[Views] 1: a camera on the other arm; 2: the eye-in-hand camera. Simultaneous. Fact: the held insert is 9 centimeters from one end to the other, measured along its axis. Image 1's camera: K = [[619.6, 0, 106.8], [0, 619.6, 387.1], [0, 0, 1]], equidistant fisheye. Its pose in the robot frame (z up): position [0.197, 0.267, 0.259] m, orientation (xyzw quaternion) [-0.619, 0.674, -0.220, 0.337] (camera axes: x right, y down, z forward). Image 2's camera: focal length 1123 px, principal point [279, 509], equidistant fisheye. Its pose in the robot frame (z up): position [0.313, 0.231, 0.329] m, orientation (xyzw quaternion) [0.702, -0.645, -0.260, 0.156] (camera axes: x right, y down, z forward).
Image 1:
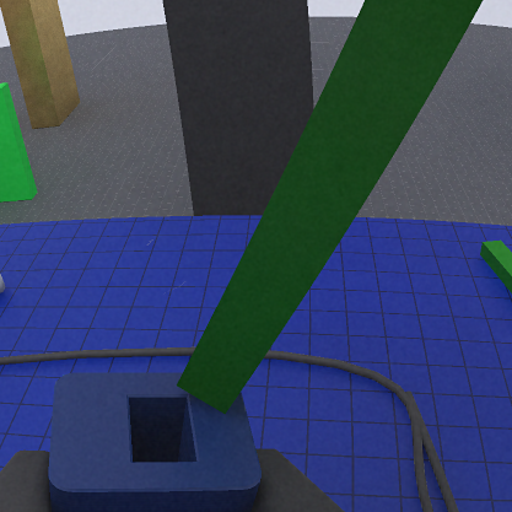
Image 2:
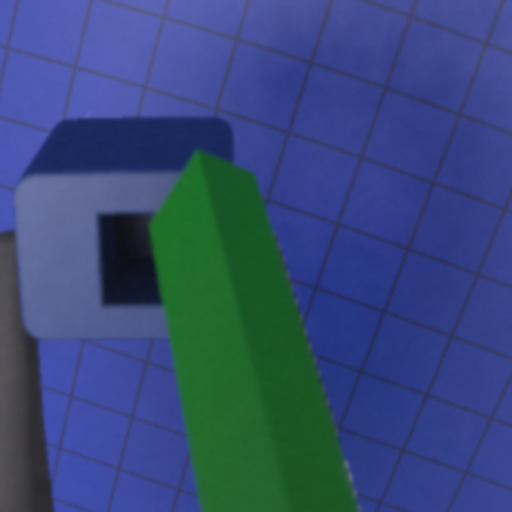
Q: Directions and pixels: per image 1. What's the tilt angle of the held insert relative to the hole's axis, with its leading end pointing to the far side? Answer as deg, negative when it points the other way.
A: 15

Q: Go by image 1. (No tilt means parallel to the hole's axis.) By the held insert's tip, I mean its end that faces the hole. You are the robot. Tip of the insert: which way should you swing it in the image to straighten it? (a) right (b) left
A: a

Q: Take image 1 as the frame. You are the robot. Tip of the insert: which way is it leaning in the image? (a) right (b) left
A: b

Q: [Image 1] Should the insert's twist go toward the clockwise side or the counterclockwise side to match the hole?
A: counterclockwise

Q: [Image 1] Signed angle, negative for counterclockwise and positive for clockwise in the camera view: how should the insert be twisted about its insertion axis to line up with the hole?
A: -29°

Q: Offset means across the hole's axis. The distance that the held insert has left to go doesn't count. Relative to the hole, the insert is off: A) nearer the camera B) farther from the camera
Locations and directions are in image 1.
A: B

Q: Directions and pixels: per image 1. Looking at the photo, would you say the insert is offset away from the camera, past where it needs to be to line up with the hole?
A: Yes

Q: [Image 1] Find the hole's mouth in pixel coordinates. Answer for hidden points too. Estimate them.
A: [161, 426]

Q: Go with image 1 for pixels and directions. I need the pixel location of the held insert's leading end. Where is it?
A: [216, 371]

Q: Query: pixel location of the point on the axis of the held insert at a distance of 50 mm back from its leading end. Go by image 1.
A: [370, 98]

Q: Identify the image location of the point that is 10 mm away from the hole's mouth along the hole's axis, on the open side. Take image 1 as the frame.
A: [166, 372]

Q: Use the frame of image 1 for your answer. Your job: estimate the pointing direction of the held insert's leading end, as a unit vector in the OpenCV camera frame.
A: [-0.18, 0.51, 0.84]

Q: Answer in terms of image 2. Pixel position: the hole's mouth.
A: [133, 260]

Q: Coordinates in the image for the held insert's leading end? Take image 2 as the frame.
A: [200, 197]

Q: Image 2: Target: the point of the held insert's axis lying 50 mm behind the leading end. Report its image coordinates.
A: [271, 488]

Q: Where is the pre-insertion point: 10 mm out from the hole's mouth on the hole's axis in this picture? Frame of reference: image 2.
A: [126, 287]

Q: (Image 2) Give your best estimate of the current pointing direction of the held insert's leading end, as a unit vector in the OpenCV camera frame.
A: [-0.19, -0.75, 0.63]

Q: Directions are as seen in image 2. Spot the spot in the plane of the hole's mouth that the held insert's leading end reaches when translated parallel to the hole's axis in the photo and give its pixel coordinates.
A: [201, 192]

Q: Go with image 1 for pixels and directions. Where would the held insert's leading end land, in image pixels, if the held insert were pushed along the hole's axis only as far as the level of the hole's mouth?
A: [214, 383]

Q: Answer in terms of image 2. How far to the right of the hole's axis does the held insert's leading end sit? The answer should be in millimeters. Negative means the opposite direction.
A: 7.2

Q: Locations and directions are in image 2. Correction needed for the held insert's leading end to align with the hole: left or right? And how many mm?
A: Left, 7.2 mm

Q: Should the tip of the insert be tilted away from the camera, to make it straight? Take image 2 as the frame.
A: Yes

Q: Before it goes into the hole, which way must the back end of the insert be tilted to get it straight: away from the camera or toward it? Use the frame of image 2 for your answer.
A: The back end must be tilted 15° toward the camera.
